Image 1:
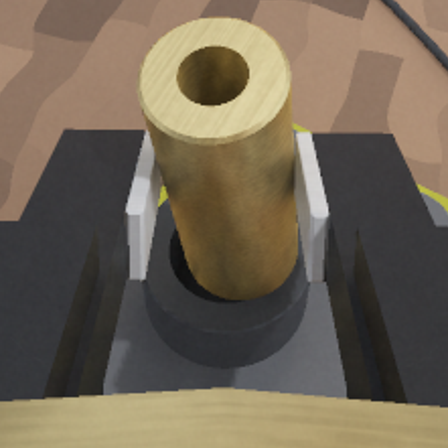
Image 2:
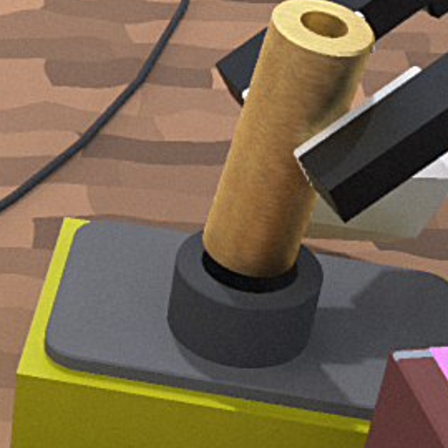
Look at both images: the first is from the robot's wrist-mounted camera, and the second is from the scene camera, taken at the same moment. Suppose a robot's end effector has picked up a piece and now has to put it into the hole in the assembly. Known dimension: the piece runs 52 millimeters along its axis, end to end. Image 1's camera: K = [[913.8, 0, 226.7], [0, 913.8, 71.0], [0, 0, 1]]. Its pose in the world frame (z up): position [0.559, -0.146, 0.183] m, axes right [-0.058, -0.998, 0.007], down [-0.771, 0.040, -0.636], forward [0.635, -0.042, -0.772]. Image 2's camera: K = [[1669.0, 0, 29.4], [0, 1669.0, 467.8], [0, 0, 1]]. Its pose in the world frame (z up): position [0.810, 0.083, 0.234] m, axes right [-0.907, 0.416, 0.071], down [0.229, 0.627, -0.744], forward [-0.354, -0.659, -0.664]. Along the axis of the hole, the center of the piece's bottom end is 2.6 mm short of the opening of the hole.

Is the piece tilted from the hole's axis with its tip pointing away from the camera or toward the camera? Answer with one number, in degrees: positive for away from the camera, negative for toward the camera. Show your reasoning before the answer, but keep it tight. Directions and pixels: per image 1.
If it were straight, the piece would be seen about 29° from end-on
It's seen about 24° from end-on
Its back end leans 29 - 24 = 5° toward the camera, so its tip points away from the camera
Answer: 5
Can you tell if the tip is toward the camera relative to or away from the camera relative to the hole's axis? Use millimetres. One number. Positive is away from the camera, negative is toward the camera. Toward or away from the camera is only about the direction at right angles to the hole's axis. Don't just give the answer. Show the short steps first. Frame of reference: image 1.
Image 1: tip at [241, 245], hole at [226, 249]
Image 2: tip at [248, 246], hole at [249, 264]
Let g be the gap along the axis, d the offset away from image 1's camera, and s the offset to the right in image 1
s ≈ 2.6 mm
In image 1 it looks 0.7 mm out along the axis: 0.48 g + 0.88 d - 0.01 s = 0.7
In image 2 it looks 3.5 mm out along the axis: 0.83 g - 0.29 d + 0.47 s = 3.5
Solving: g = 2.5 mm, d = -0.6 mm
Answer: -0.6
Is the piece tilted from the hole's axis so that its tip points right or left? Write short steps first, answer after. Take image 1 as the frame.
Tip at [241, 245]
50 mm back along its center line: [214, 84]
If it were straight, that would be at [248, 58]
The difference has a component of 33.5 px left
At about 7.72 px/mm, that's 33.5 / 7.72 = 4.3 mm
Its back end leans asin(4.3 / 50) = 5° that way, so its tip points right
Answer: Right
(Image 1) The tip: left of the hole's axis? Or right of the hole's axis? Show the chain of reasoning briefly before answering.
Tip at [241, 245], hole at [226, 249]
Gap along the axis ≈ 2.6 mm
Pushed straight in, it lands at [241, 252]
Its miss has a component of 15.0 px right
Scale that way ≈ 5.7 px/mm
Offset = 15.0 / 5.7 = 2.6 mm
Answer: Right
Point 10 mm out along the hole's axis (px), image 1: [226, 220]
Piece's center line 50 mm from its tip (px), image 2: [321, 34]
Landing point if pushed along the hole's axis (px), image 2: [246, 257]
